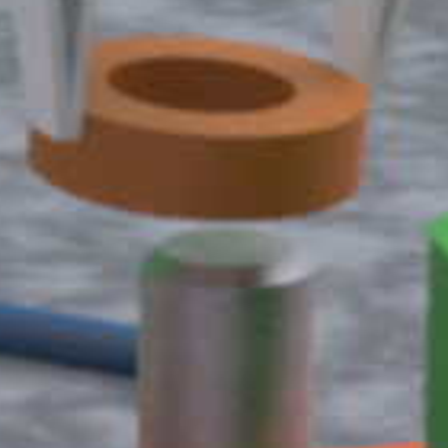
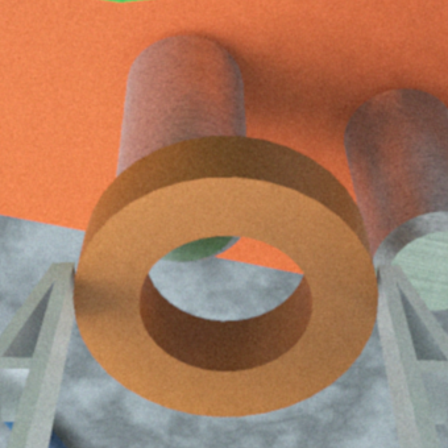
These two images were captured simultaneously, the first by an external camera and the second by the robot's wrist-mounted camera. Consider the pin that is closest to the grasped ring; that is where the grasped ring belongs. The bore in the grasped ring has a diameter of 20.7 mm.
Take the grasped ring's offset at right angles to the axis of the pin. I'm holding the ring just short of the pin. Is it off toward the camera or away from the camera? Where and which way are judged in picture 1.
It's off toward the camera.
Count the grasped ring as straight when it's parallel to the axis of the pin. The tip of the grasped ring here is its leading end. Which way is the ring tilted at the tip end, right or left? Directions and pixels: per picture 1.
Left
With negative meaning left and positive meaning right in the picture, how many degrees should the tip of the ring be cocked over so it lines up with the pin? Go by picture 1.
4°
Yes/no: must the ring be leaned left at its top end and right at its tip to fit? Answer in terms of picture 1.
yes
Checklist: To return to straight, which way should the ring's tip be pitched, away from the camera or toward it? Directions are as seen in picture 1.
The tip should be pitched 3° toward the camera.
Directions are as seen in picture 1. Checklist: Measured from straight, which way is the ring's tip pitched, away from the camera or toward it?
The tip is pitched 3° away from the camera.
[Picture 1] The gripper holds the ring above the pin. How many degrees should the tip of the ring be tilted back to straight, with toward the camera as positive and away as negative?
+3°
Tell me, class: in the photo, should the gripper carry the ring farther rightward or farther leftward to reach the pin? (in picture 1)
It should carry it farther rightward.
